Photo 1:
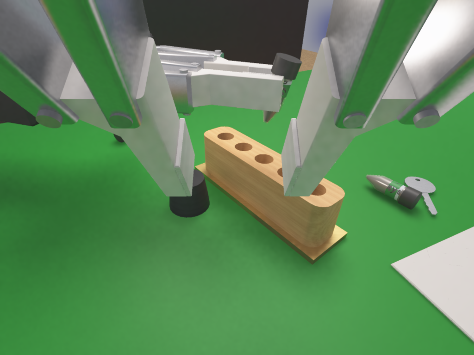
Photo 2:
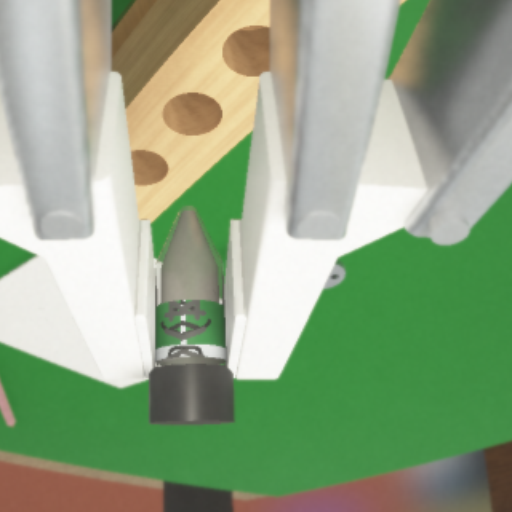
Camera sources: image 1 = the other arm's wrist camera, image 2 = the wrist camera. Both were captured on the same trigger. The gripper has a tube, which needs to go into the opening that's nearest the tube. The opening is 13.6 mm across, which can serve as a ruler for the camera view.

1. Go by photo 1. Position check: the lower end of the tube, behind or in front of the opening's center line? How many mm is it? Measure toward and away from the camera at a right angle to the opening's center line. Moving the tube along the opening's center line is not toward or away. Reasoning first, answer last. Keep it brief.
Photo 1: tip at [265, 121], opening at [264, 158]
Photo 2: tip at [188, 209], opening at [192, 114]
Let g be the gap along the axis, d the offset away from photo 1's camera, and s the offset to the right in photo 1
s ≈ -1.0 mm
In photo 1 it looks 24.1 mm out along the axis: 0.86 g + 0.51 d = 24.1
In photo 2 it looks -0.8 mm across the axis (right is positive): 0.99 d + 0.15 s = -0.8
Solving: g = 28.4 mm, d = -0.7 mm
Answer: in front, 0.7 mm
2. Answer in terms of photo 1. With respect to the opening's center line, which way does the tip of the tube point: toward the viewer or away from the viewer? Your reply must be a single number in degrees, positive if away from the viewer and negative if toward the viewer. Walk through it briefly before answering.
If it were straight, the tube would be seen about 67° from end-on
It's seen about 66° from end-on
Its back end leans 67 - 66 = 1° toward the viewer, so its tip points away from the viewer
Answer: 1
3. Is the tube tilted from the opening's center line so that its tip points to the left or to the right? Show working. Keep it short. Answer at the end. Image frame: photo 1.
Tip at [265, 121]
30 mm back along its center line: [282, 77]
If it were straight, that would be at [270, 74]
The difference has a component of 12.3 px to the right
At about 1.7 px/mm, that's 12.3 / 1.7 = 7.2 mm
Its back end leans asin(7.2 / 30) = 14° that way, so its tip points to the left
Answer: left
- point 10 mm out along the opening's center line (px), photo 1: [265, 146]
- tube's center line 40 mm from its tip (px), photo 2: [191, 415]
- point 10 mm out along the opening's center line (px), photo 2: [192, 145]
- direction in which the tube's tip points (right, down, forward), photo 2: [-0.02, -0.98, 0.20]
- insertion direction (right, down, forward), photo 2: [0.00, -0.90, 0.43]
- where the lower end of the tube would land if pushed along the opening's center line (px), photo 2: [188, 112]
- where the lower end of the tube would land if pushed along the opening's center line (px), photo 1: [262, 159]
